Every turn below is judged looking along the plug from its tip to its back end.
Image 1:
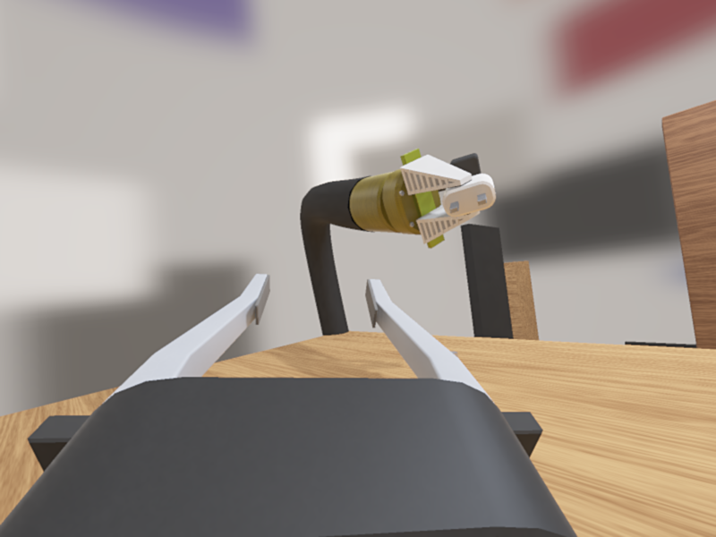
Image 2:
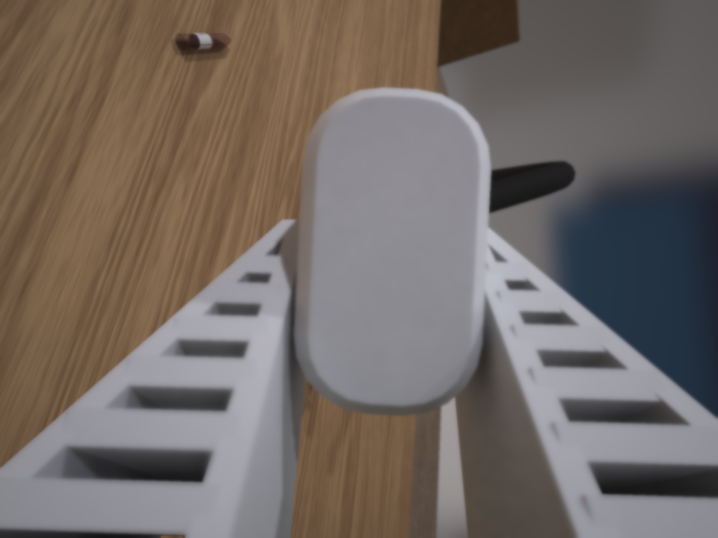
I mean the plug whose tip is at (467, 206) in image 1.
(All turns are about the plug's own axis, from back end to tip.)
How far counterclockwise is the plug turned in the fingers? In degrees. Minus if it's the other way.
1.3

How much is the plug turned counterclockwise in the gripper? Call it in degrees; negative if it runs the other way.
1.3
